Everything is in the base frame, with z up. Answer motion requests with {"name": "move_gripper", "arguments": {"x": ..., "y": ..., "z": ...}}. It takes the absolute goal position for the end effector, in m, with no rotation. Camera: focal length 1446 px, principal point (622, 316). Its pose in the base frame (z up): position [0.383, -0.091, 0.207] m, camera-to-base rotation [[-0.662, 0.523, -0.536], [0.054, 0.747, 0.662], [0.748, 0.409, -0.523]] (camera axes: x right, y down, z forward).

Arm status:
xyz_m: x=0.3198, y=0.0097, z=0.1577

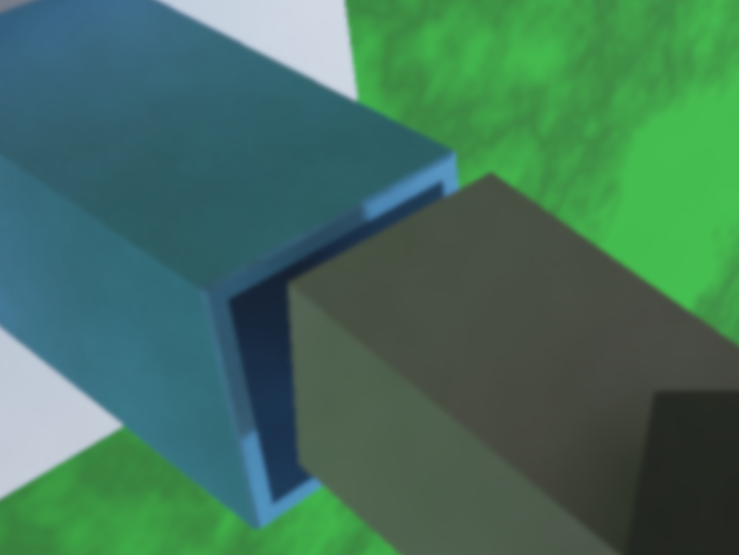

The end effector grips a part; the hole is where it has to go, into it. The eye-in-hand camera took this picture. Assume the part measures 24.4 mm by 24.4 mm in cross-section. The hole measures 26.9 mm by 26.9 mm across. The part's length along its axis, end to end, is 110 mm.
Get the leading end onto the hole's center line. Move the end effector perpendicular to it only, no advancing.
{"name": "move_gripper", "arguments": {"x": 0.3200, "y": 0.0168, "z": 0.1577}}
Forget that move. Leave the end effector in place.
{"name": "move_gripper", "arguments": {"x": 0.3198, "y": 0.0097, "z": 0.1577}}
